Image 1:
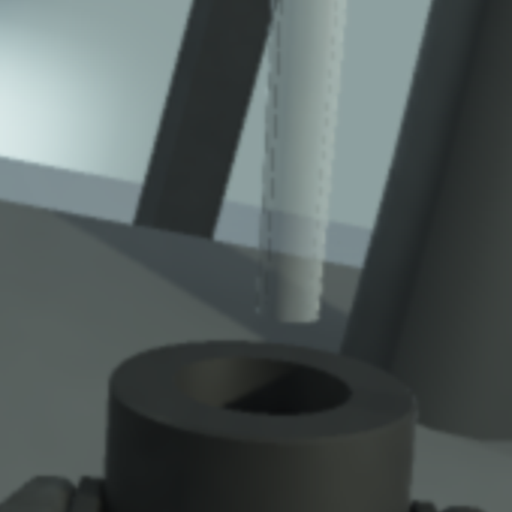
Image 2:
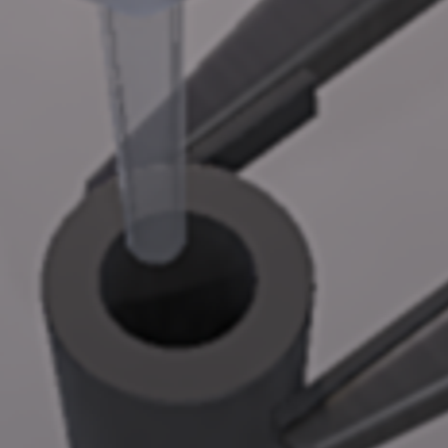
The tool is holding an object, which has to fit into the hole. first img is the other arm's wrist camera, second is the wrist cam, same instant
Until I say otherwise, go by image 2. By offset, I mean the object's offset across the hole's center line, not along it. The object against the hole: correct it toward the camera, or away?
toward the camera
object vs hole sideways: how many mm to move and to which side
2 mm, right
